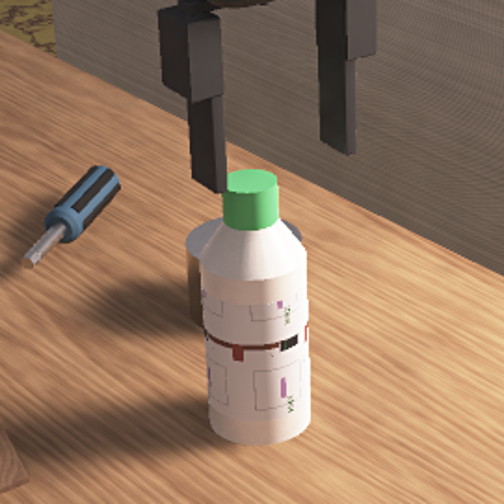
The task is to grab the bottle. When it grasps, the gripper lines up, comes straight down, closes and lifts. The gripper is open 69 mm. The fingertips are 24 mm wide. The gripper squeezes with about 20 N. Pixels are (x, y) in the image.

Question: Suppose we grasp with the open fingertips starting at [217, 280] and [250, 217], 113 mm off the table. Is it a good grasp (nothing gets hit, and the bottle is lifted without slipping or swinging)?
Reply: No
